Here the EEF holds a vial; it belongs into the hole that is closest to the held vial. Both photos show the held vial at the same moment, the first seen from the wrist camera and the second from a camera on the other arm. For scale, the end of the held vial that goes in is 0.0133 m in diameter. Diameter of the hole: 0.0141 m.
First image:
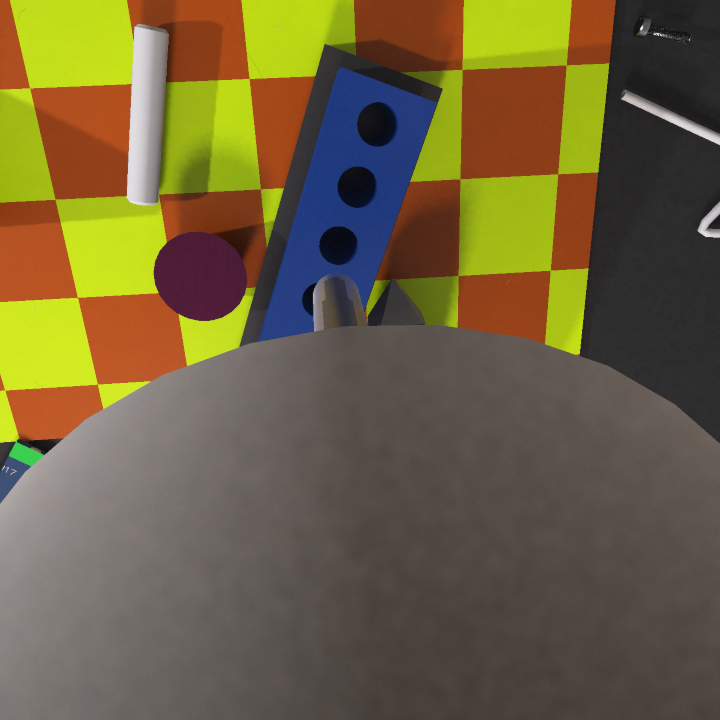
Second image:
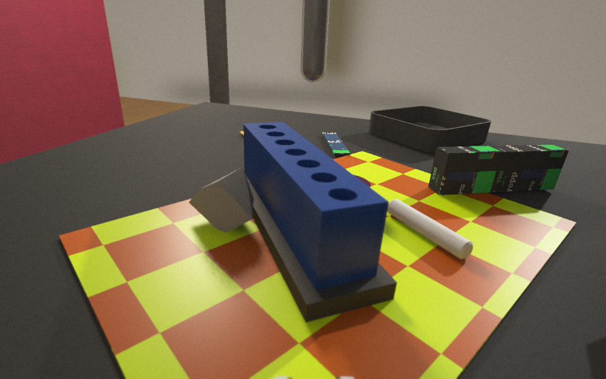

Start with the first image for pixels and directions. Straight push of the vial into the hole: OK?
No. Move the vial 2.3 mm right and 3.1 mm up in the image. Then guide it straight in.
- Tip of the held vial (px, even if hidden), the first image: [335, 289]
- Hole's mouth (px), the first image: [338, 245]
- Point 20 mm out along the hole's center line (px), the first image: [340, 259]
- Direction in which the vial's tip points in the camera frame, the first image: [-0.08, -0.39, 0.92]
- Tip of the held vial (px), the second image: [312, 81]
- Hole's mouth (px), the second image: [308, 163]
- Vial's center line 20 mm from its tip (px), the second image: [314, 41]
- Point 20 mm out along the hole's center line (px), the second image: [310, 129]
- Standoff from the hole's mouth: 44.9 mm
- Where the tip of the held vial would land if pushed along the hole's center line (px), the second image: [307, 161]
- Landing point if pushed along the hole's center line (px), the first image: [332, 254]
